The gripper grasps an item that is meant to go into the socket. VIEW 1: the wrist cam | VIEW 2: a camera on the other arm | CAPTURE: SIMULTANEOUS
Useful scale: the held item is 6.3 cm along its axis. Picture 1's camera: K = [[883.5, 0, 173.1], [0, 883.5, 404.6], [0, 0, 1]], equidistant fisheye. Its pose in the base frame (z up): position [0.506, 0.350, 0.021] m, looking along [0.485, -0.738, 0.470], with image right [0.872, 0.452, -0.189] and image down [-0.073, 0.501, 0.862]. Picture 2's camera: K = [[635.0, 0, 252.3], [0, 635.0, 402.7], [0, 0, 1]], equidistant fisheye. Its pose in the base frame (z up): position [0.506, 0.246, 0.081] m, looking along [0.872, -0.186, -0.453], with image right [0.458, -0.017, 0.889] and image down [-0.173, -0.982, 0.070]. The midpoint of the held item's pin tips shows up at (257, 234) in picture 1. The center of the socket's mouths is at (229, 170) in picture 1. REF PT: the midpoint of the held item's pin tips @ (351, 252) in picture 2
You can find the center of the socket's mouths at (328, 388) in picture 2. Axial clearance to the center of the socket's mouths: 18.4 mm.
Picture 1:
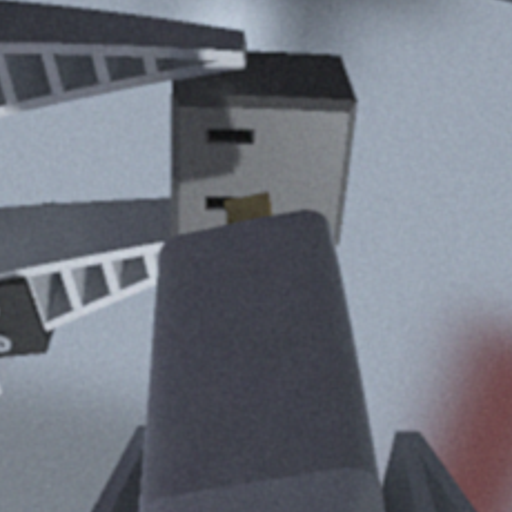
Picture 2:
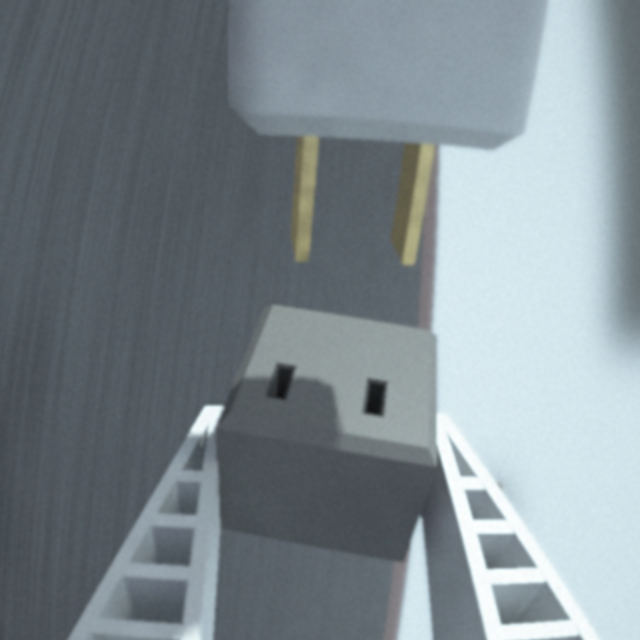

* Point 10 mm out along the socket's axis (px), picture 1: (230, 201)
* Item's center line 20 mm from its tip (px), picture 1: (264, 320)
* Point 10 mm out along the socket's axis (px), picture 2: (336, 325)
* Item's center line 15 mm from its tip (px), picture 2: (365, 133)
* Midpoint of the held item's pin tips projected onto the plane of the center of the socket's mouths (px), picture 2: (335, 372)
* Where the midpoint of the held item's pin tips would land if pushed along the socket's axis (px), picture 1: (251, 173)
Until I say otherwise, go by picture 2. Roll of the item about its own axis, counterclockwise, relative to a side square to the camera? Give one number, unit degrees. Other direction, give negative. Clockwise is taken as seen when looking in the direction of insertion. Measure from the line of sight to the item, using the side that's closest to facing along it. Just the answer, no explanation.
13.2
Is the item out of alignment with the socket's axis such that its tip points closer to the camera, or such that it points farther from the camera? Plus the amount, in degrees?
0.0°
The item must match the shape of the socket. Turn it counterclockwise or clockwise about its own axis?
Clockwise
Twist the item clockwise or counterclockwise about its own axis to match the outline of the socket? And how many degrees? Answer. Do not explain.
15.6° clockwise
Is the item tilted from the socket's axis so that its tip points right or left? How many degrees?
0.0°
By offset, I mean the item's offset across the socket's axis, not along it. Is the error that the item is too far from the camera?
Yes
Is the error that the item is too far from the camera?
Yes
